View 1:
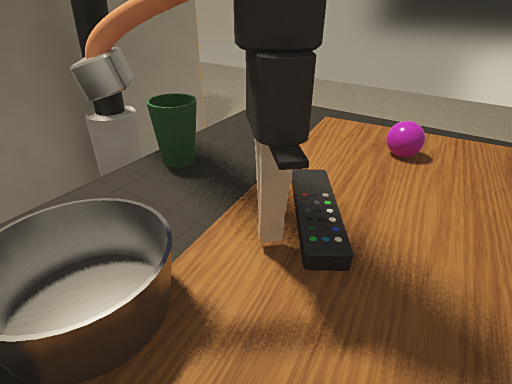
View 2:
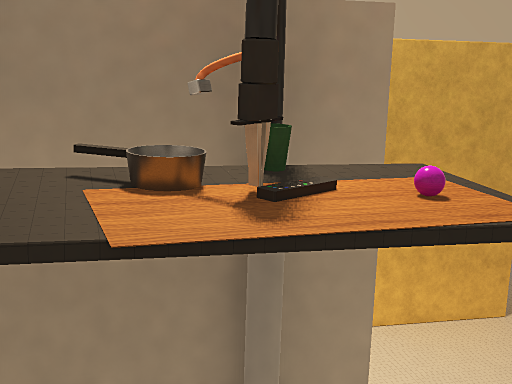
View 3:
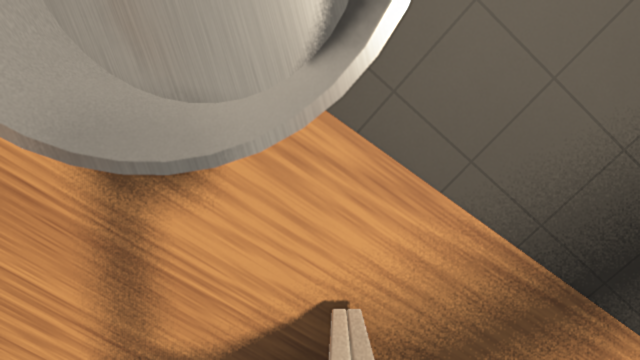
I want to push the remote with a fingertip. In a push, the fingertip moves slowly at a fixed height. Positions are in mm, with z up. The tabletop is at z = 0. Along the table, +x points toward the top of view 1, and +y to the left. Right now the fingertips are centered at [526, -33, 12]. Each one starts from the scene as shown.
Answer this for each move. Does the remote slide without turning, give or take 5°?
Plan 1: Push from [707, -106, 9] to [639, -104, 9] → Yes.
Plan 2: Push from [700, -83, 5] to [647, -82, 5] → Yes.
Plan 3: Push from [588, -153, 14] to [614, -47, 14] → No.
